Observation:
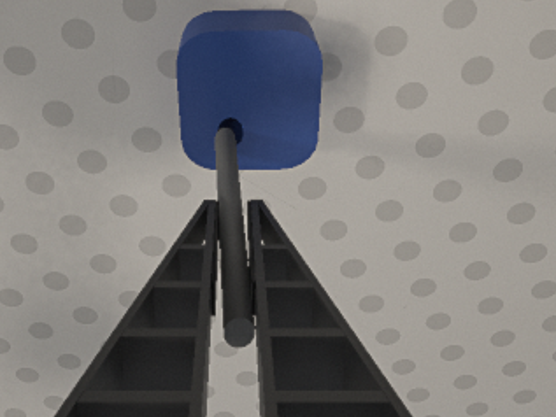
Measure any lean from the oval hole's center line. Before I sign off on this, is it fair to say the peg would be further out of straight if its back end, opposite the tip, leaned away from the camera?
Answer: Yes
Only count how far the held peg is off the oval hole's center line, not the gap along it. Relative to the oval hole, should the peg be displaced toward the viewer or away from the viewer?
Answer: Toward the viewer
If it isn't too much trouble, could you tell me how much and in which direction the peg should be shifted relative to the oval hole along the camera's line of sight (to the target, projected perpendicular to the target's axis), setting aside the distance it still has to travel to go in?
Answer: 2.6 mm toward the camera
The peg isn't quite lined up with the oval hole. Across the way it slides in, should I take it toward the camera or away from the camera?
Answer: toward
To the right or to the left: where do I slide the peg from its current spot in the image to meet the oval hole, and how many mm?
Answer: To the right, 1.8 mm
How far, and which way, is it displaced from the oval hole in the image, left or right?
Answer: 1.8 mm left
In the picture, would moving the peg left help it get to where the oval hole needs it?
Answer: No
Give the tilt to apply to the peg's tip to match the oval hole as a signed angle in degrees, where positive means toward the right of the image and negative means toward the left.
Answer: +3°
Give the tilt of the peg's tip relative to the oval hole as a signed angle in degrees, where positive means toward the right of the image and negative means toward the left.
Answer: -3°
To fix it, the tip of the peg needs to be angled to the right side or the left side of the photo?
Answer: It needs to be angled to the right side.
